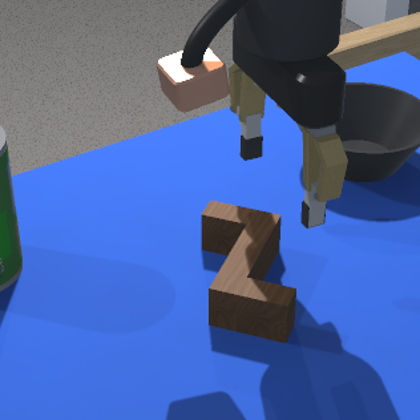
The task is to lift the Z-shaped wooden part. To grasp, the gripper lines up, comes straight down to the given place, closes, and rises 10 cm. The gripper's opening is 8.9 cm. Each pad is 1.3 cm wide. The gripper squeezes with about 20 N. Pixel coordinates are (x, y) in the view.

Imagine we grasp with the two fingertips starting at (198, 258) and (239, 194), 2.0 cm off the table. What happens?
It's held firmly, and lifts cleanly.
